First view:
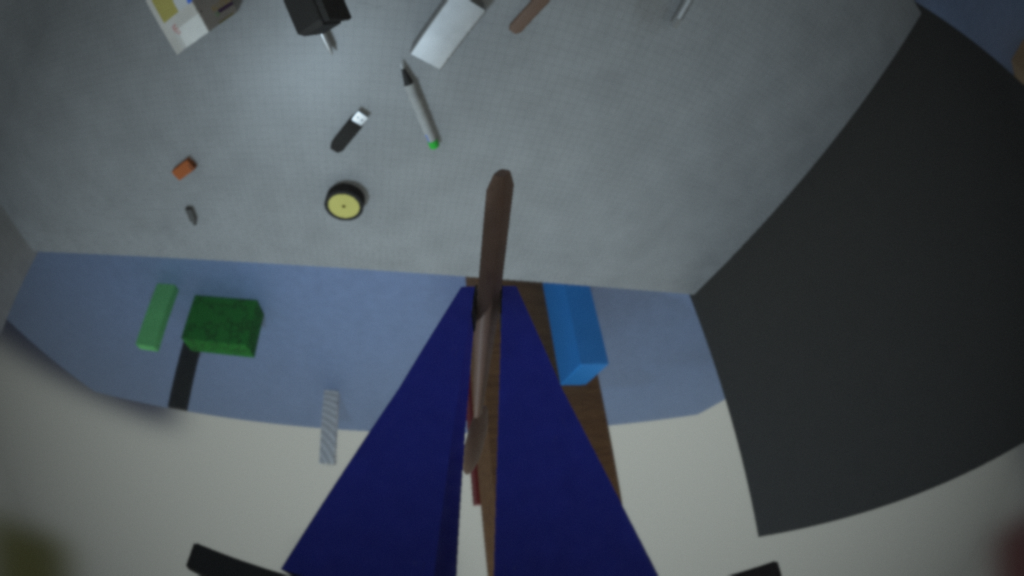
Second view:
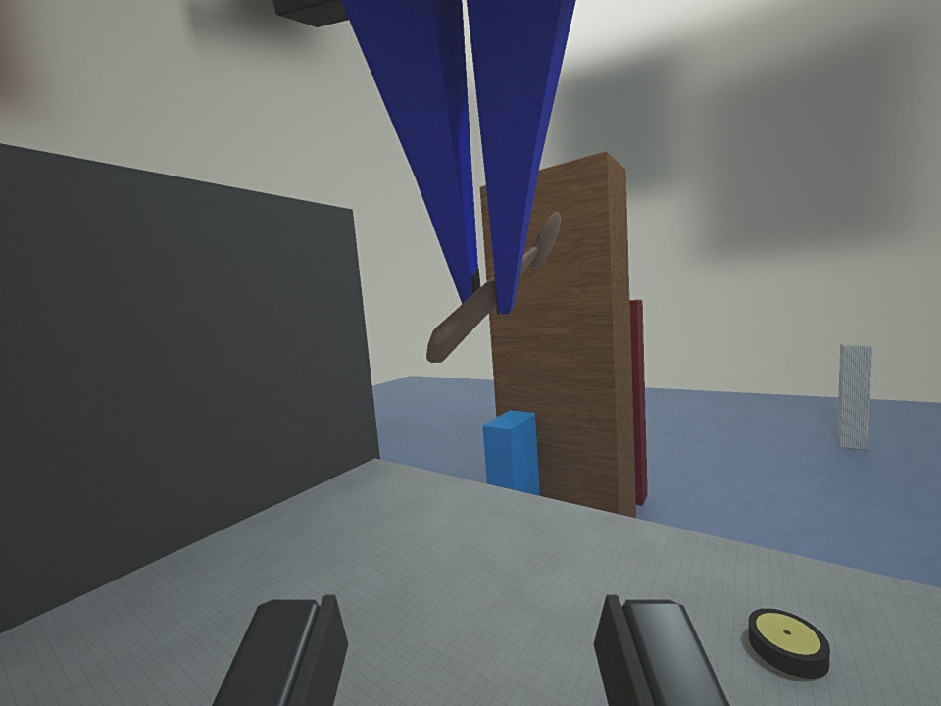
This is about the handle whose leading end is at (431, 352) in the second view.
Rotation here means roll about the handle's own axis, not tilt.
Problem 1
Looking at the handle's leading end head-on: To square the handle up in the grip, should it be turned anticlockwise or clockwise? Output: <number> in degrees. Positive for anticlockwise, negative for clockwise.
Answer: 17
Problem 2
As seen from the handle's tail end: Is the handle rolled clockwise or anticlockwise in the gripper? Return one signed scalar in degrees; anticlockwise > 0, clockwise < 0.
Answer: 17
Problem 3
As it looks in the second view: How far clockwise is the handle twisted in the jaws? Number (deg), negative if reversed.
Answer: 17
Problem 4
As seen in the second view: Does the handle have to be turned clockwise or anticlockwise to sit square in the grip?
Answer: anticlockwise
